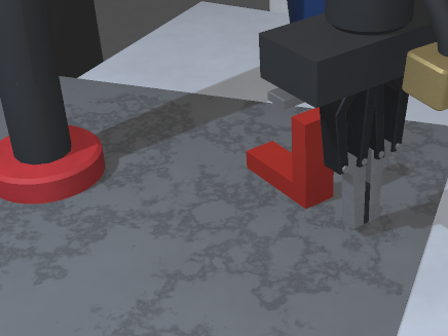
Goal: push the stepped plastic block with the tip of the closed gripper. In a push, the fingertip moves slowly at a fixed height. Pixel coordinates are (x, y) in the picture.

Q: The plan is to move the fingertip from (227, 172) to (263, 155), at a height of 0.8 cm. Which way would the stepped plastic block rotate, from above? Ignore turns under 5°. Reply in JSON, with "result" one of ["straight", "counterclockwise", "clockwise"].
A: {"result": "clockwise"}
